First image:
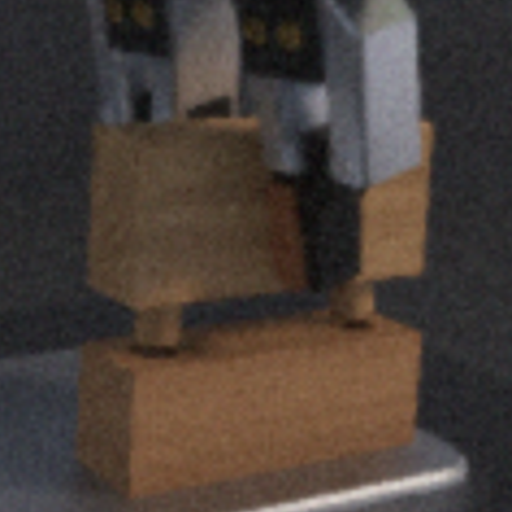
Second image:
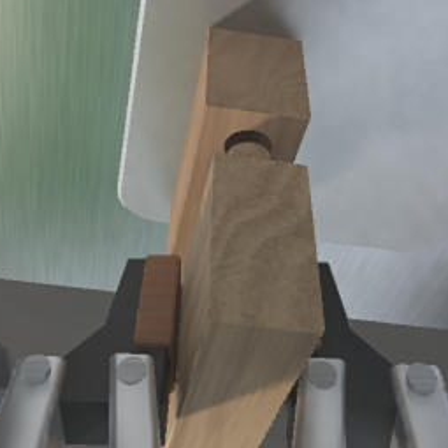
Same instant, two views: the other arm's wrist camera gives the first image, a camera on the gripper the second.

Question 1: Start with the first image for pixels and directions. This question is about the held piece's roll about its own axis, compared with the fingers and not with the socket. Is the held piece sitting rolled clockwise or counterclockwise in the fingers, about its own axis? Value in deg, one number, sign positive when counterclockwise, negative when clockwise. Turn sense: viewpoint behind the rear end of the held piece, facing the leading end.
-10.1
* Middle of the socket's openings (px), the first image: (255, 336)
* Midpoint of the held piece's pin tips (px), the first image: (257, 328)
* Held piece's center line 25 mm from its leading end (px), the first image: (265, 194)
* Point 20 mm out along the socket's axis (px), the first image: (261, 229)
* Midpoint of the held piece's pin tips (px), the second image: (227, 221)
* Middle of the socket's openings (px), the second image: (227, 214)
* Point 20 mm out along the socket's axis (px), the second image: (226, 305)
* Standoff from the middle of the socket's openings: 1.5 mm
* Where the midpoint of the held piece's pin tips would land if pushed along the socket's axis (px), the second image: (227, 215)
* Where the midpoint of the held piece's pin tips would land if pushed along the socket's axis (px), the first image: (257, 336)
